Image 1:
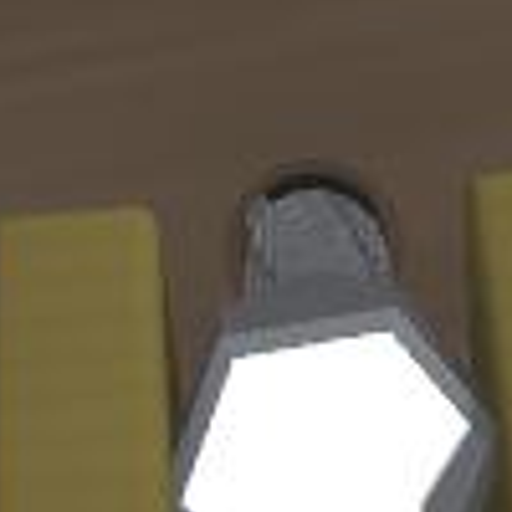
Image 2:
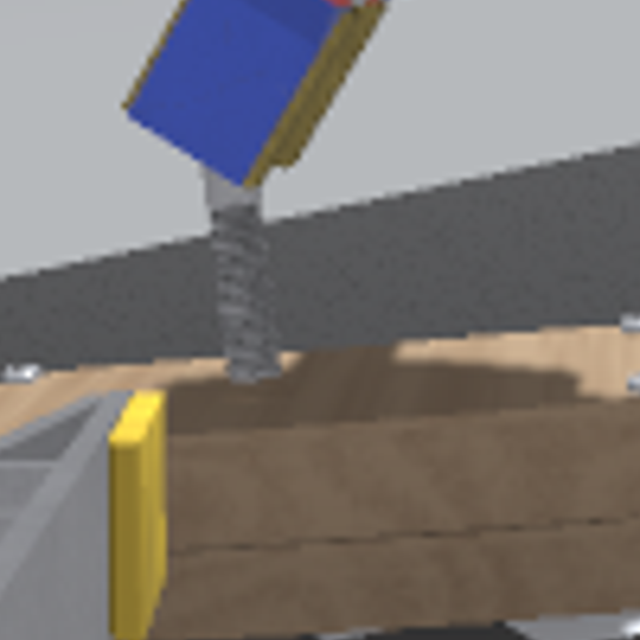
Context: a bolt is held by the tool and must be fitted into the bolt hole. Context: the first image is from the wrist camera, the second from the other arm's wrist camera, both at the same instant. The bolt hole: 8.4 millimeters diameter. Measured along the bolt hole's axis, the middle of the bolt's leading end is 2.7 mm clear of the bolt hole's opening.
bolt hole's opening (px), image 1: (314,248)
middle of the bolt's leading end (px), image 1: (315,258)
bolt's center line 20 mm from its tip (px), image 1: (321,331)
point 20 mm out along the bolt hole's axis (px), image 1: (320,319)
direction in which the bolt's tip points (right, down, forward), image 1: [-0.04, -0.16, 0.99]
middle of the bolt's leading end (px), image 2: (254,375)
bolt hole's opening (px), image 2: (256,394)
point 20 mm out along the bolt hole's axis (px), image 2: (239,252)
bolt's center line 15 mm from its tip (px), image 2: (242,268)
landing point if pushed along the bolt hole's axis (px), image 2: (256,394)
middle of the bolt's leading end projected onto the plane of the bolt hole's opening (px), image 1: (314,249)

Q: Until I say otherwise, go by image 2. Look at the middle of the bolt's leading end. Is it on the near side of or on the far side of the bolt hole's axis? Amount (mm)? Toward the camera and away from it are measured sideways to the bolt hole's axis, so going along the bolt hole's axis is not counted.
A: 0 mm
